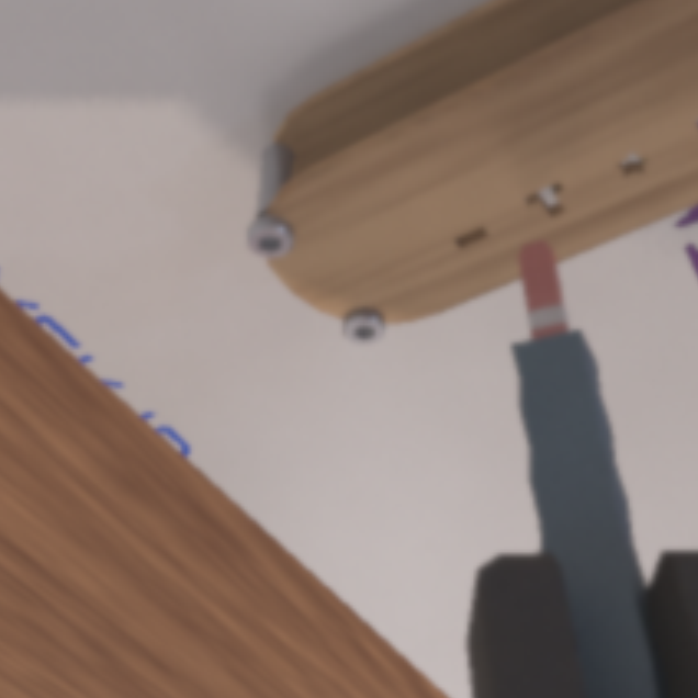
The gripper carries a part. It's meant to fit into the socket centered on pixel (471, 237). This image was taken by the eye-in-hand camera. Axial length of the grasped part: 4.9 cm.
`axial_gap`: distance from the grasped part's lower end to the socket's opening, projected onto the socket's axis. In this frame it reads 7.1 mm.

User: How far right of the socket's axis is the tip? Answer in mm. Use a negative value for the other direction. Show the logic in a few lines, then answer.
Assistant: Tip at (534, 244), socket at (471, 237)
Gap along the axis ≈ 7.1 mm
Pushed straight in, it lands at (525, 203)
Its miss has a component of 59.3 px right
Scale that way ≈ 7.23 px/mm
Offset = 59.3 / 7.23 = 8.2 mm
=> 8.2
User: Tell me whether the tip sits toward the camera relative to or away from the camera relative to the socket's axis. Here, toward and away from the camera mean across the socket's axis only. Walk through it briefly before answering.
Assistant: Tip at (534, 244), socket at (471, 237)
Gap along the axis ≈ 7.1 mm
Pushed straight in, it lands at (525, 203)
Its miss has a component of 25.5 px toward the camera
Scale that way ≈ 4.99 px/mm
Offset = 25.5 / 4.99 = 5.1 mm
=> toward
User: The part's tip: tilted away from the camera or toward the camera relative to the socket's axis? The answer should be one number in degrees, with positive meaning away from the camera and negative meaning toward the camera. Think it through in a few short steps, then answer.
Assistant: If it were straight, the part would be seen about 50° from end-on
It's seen about 53° from end-on
Its tail end leans 53 - 50 = 3° away from the camera, so its tip points toward the camera
=> -3
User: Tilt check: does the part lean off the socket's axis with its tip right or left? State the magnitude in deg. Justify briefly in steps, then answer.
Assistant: Tip at (534, 244)
30 mm back along its center line: (579, 491)
If it were straight, that would be at (590, 483)
The difference has a component of 12.2 px left
At about 10.01 px/mm, that's 12.2 / 10.01 = 1.2 mm
Its tail end leans asin(1.2 / 30) = 2° that way, so its tip points right
=> 2° right
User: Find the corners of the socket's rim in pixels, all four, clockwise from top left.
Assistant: (452, 240), (482, 226), (489, 235), (460, 248)
